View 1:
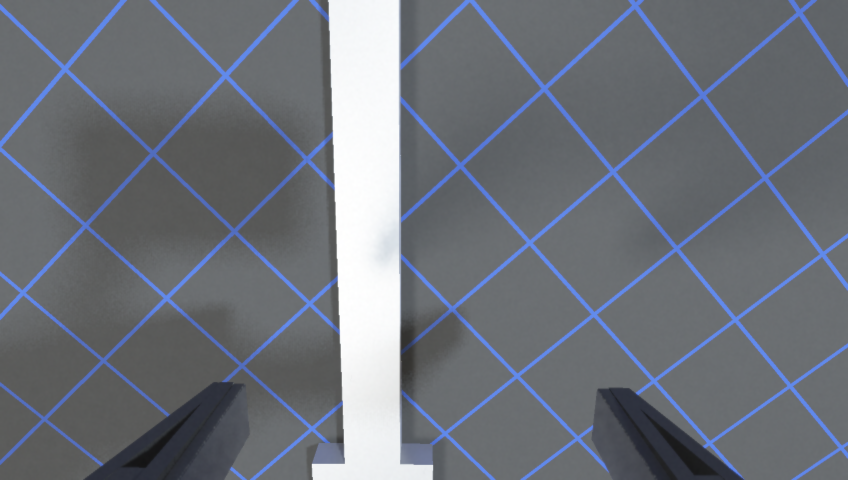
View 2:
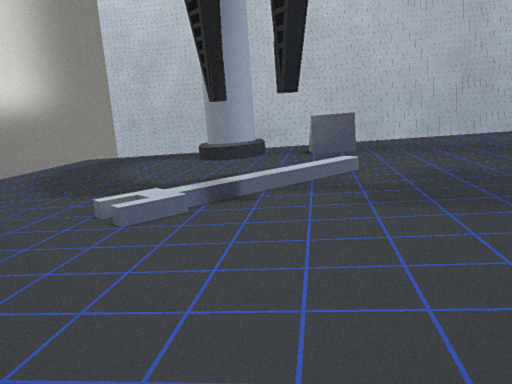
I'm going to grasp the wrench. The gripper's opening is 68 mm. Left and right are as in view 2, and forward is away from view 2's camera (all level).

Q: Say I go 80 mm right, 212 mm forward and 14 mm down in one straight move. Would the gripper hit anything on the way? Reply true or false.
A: false
